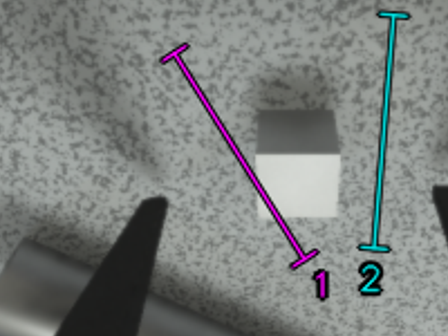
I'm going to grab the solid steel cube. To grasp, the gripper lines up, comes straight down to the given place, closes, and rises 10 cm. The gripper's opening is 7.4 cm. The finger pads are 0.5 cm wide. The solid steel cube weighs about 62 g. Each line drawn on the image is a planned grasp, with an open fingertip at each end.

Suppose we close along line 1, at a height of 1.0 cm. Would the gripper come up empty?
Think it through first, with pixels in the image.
Open fingertips: (174, 53) and (304, 259)
Way in: clear.
The fingers overlap it by 1.0 cm from their tips.
They only catch its edge, so the first finger pushes it aside.
Answer: Yes
